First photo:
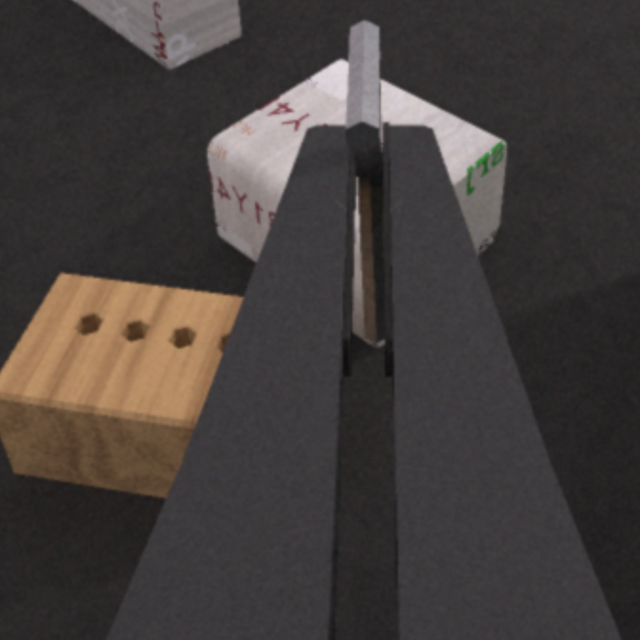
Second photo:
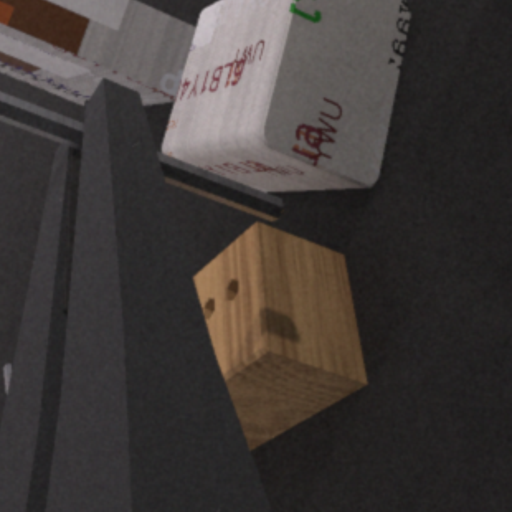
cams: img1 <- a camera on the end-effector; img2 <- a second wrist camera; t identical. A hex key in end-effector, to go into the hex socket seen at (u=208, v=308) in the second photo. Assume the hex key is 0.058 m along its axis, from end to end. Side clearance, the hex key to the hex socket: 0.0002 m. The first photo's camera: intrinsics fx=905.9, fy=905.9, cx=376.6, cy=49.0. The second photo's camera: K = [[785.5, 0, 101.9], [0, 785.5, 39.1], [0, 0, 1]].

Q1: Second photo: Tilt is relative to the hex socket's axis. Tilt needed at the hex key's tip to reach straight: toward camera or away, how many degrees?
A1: Away, 2°
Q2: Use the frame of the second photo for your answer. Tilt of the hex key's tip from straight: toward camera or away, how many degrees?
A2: Toward, 2°
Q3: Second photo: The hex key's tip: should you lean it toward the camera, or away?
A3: away
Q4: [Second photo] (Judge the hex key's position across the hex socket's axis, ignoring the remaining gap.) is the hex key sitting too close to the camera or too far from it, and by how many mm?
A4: too close to the camera, 25.9 mm
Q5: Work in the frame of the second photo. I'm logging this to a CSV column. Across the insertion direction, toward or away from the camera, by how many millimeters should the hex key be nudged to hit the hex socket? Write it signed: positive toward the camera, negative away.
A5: -25.9
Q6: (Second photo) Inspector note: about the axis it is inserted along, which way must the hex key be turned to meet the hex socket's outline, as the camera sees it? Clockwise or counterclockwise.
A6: clockwise
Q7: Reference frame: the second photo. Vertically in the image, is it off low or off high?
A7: High
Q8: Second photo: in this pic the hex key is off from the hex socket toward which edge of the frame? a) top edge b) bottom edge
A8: a
